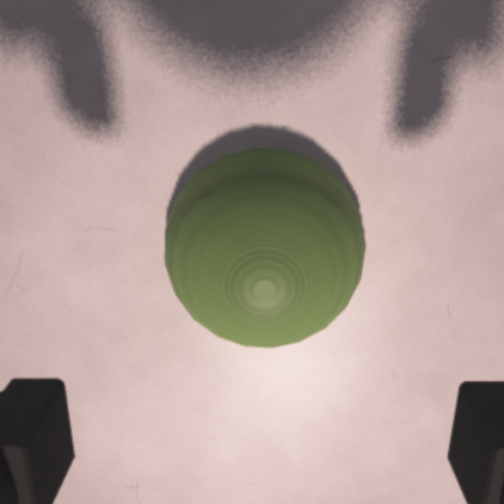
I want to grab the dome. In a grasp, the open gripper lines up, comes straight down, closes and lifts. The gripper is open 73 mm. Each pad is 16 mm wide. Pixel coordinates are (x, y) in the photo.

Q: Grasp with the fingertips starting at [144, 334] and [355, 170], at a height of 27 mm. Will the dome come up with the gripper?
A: No.
